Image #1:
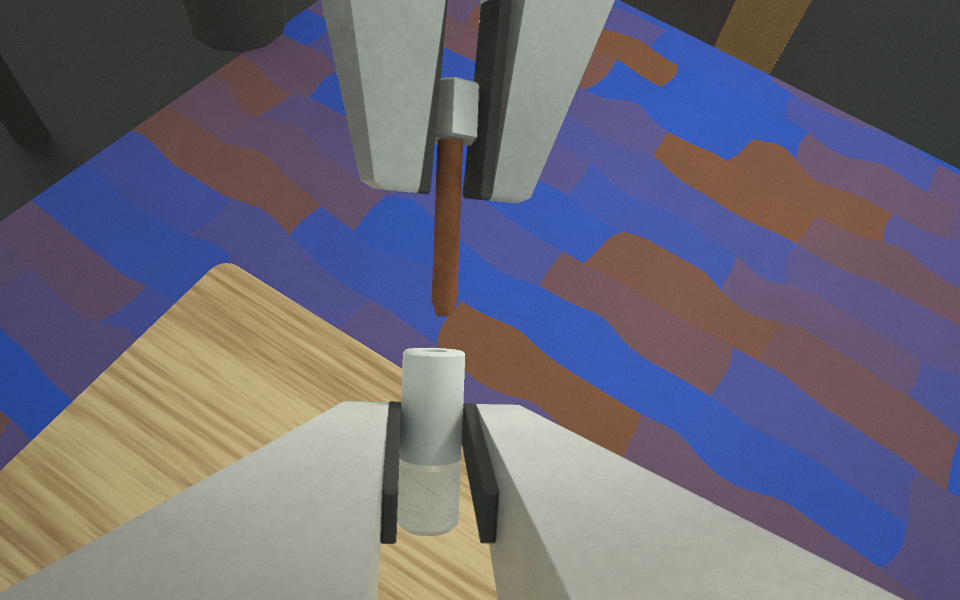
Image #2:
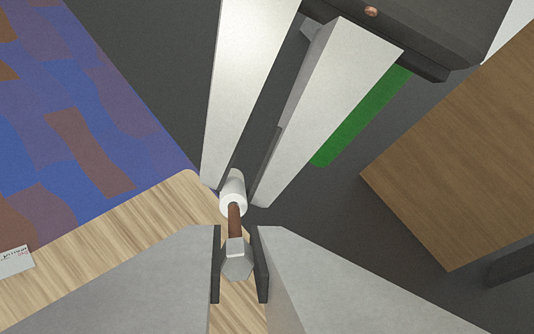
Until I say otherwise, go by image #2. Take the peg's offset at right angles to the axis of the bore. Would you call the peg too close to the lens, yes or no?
Yes
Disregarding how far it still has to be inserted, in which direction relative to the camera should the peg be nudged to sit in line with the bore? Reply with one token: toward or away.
away
